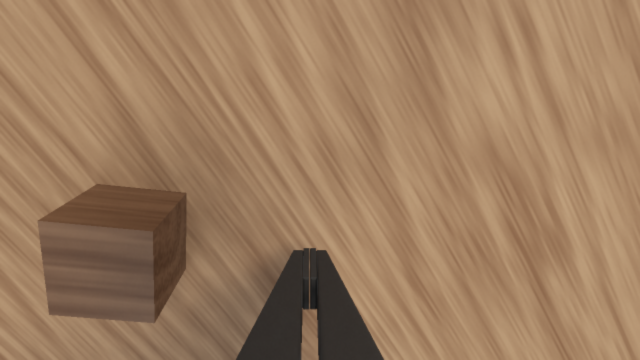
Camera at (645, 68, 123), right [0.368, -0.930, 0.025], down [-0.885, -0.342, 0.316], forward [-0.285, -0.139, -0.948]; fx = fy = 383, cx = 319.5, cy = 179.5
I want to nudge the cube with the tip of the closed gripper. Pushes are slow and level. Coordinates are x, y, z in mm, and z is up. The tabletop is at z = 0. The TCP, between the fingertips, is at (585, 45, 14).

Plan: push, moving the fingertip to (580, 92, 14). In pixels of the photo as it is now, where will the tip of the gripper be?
(162, 225)

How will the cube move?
It slides, and turns counterclockwise by about 15° (seen from above).

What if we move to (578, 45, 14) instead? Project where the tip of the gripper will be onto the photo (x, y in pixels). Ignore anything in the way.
(303, 277)

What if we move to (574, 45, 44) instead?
(294, 357)

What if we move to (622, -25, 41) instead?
(618, 280)
